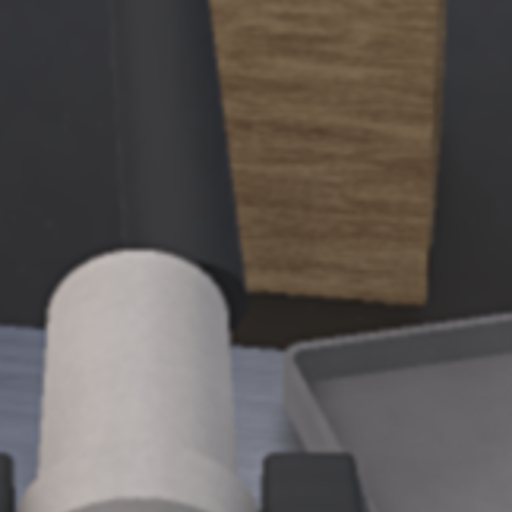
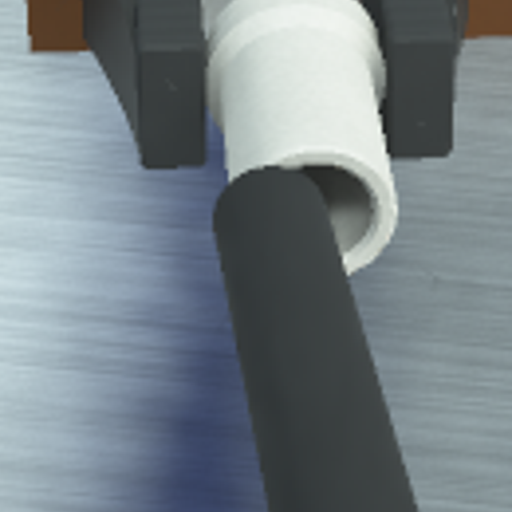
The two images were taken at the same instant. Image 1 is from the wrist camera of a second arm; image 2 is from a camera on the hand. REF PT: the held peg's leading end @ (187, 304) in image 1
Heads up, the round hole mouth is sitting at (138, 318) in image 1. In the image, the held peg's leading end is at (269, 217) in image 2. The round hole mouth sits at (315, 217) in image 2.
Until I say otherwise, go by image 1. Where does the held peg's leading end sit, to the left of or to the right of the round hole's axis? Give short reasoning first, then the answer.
Tip at (187, 304), round hole at (138, 318)
Gap along the axis ≈ 0.8 mm
Pushed straight in, it lands at (187, 311)
Its miss has a component of 49.9 px to the right
Scale that way ≈ 12.25 px/mm
Offset = 49.9 / 12.25 = 4.1 mm
Answer: Right

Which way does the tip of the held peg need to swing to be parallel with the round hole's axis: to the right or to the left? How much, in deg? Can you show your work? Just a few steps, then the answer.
Tip at (187, 304)
30 mm back along its center line: (165, 70)
If it were straight, that would be at (180, 102)
The difference has a component of 13.8 px to the left
At about 10.43 px/mm, that's 13.8 / 10.43 = 1.3 mm
Its back end leans asin(1.3 / 30) = 2° that way, so its tip points to the right
Answer: Left, 2 deg

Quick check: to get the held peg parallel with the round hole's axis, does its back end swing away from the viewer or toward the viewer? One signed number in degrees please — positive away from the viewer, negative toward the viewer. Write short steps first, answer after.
Tip at (187, 304)
30 mm back along its center line: (165, 70)
If it were straight, that would be at (180, 102)
The difference has a component of 33.9 px toward the viewer
At about 8.71 px/mm, that's 33.9 / 8.71 = 3.9 mm
Its back end leans asin(3.9 / 30) = 7° that way, so its tip points away from the viewer
Answer: 7

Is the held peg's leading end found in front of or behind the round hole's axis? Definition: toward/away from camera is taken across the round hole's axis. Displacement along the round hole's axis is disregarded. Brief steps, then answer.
Image 1: tip at (187, 304), round hole at (138, 318)
Image 2: tip at (269, 217), round hole at (315, 217)
Let g be the gap along the axis, d the offset away from image 1's camera, and s the offset to the right in image 1
s ≈ 4.1 mm
In image 1 it looks 1.1 mm out along the axis: 0.65 g - 0.76 d + 0.02 s = 1.1
In image 2 it looks -0.6 mm out along the axis: 0.56 g + 0.82 d - 0.12 s = -0.6
Solving: g = 0.8 mm, d = -0.7 mm
Answer: In front
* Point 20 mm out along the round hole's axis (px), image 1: (138, 174)
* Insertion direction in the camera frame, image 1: [0.00, 0.47, -0.88]
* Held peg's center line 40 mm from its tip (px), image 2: (331, 466)
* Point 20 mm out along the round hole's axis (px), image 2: (335, 356)
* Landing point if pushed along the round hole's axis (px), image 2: (269, 212)
